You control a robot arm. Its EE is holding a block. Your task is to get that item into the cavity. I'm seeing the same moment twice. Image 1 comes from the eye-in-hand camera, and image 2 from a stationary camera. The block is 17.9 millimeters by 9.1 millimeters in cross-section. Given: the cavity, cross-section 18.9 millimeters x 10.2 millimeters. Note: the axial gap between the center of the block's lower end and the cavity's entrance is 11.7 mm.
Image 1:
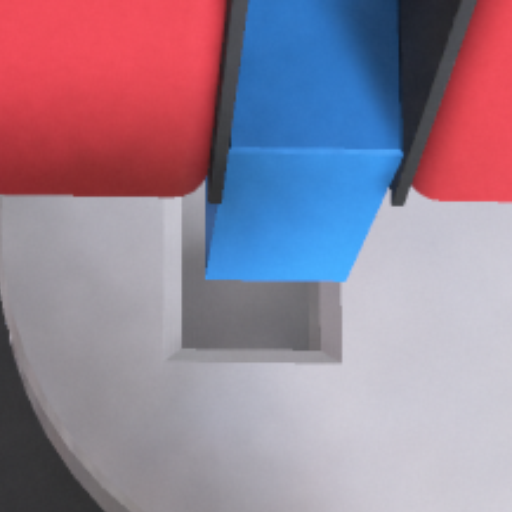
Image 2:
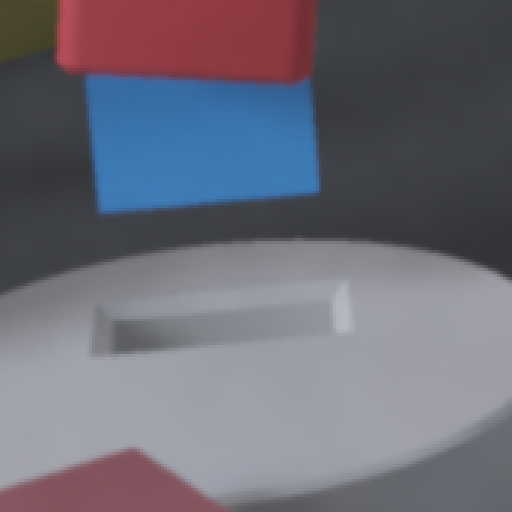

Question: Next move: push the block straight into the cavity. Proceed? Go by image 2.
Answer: Yes. It's lined up and straight, so slide it straight in.
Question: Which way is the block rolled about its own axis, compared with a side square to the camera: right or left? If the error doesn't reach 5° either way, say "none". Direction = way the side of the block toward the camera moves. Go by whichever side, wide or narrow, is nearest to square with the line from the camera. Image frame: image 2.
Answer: none
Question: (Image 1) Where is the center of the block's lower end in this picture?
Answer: (274, 149)
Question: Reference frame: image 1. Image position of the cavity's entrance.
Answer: (252, 218)
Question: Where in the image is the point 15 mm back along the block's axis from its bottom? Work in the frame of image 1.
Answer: (302, 36)
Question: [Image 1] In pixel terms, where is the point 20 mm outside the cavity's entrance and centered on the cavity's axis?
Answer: (282, 92)
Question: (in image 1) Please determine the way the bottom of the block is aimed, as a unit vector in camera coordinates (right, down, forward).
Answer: [-0.02, 0.14, 0.99]
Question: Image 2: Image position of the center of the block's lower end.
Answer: (210, 187)
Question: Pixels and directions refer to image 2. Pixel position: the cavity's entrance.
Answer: (222, 316)
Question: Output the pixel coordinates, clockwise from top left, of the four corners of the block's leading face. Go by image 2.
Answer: (105, 179), (315, 160), (319, 194), (100, 214)
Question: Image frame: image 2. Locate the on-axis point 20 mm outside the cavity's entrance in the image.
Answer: (200, 91)
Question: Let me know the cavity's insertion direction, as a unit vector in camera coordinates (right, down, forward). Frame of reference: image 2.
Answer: [0.06, 0.97, 0.26]
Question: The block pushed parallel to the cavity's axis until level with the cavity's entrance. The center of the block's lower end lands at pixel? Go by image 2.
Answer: (223, 318)
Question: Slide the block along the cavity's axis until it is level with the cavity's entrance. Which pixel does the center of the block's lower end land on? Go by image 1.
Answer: (257, 216)
